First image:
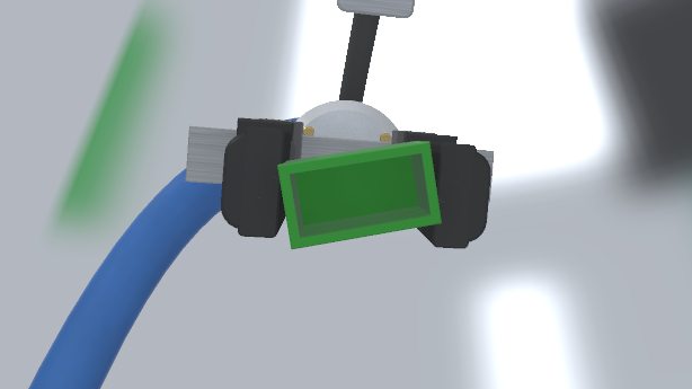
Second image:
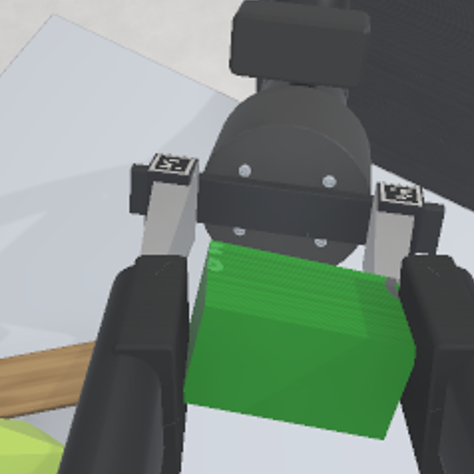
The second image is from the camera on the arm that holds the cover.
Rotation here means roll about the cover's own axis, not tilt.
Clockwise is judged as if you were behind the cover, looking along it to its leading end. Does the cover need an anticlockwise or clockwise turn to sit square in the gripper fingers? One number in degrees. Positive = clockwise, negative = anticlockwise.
-13
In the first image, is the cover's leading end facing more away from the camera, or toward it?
Toward
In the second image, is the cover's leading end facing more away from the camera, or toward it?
Away
